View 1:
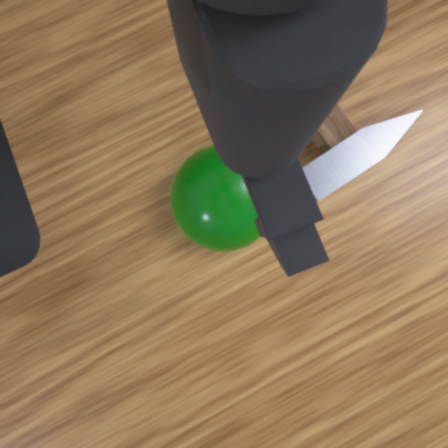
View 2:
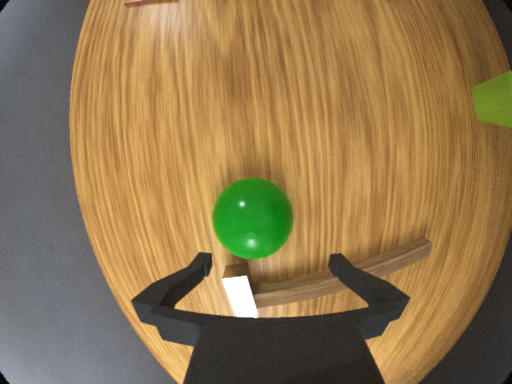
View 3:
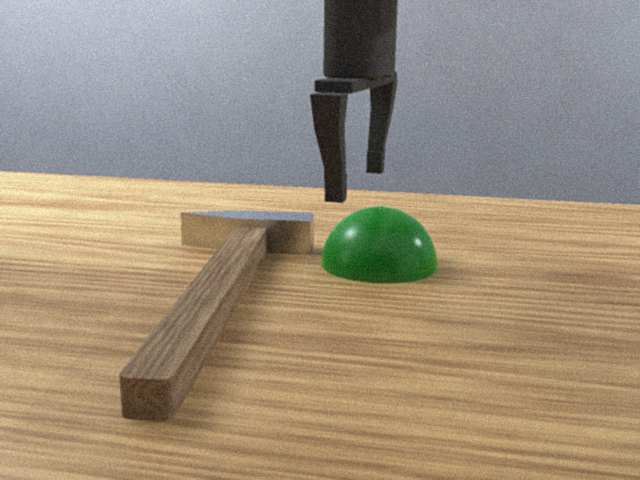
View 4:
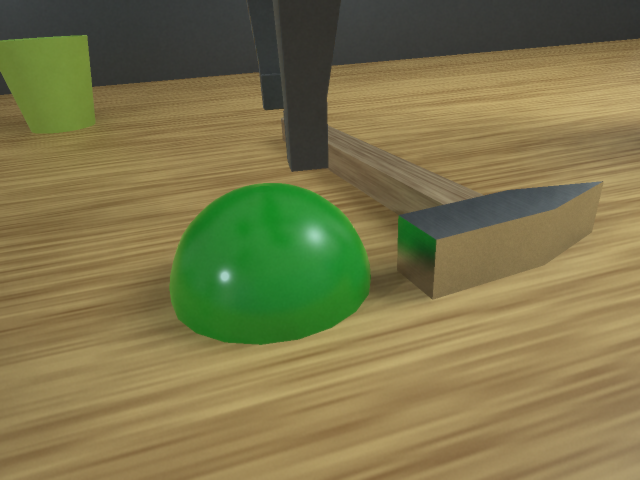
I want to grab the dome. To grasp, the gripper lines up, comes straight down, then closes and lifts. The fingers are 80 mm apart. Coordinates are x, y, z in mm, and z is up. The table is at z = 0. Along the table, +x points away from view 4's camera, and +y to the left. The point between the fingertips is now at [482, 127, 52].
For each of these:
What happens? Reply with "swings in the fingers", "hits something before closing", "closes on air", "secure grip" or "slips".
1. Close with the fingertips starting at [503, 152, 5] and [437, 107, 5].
secure grip
